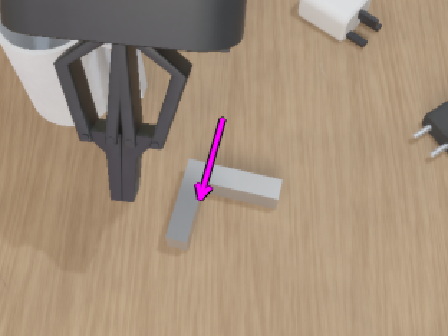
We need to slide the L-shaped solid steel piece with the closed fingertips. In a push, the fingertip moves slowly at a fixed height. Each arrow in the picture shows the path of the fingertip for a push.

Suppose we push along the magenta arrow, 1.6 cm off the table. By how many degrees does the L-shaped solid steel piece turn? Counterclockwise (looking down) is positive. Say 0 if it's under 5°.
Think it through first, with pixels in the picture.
The push goes from [222, 119] to [200, 197].
In the picture, it goes mostly down.
The center of mass is at [214, 195].
The push's line passes left of the center of mass.
Pushing down, left of the center of mass, turns it counterclockwise.
Answer: 19
